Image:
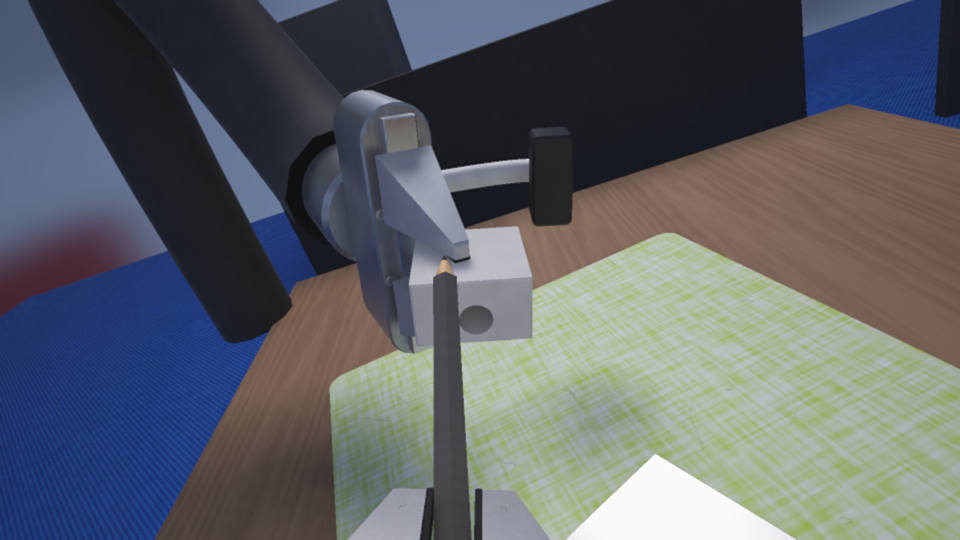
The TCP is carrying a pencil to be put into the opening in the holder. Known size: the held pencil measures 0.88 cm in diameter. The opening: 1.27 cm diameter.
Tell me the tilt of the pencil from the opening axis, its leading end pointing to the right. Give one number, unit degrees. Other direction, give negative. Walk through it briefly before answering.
Leading end at (444, 256)
50 mm back along its center line: (447, 366)
If it were straight, that would be at (442, 340)
The difference has a component of 4.1 px to the right
At about 3.77 px/mm, that's 4.1 / 3.77 = 1.1 mm
Its rear end leans asin(1.1 / 50) = 1° that way, so its leading end points to the left
Final answer: -1
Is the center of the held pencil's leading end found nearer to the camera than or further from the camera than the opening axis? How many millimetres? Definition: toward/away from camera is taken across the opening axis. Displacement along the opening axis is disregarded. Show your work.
Leading end at (444, 256), opening at (476, 320)
Gap along the axis ≈ 0.2 mm
Pushed straight in, it lands at (444, 256)
Its miss has a component of 64.3 px nearer to the camera
Scale that way ≈ 2.45 px/mm
Offset = 64.3 / 2.45 = 26.2 mm
Final answer: 26.2 mm nearer
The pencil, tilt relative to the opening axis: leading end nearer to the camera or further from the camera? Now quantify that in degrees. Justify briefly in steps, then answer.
If it were straight, the pencil would be seen about 26° from end-on
It's seen about 37° from end-on
Its rear end leans 37 - 26 = 11° further from the camera, so its leading end points nearer to the camera
Final answer: 11° nearer
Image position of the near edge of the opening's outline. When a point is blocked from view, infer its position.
(475, 305)
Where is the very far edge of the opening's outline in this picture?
(476, 334)
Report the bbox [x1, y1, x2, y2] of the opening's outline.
[458, 305, 493, 334]
